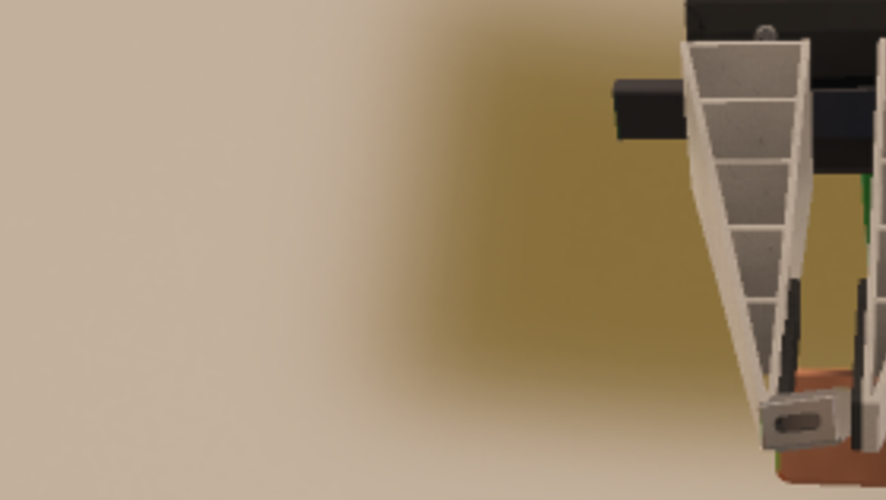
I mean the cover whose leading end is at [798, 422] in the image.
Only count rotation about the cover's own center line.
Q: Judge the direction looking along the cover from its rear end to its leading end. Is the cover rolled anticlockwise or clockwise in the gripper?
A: Clockwise
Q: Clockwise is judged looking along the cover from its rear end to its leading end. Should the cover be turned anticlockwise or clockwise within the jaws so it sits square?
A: Anticlockwise
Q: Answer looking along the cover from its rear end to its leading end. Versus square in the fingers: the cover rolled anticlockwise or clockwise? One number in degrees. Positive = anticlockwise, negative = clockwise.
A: -7
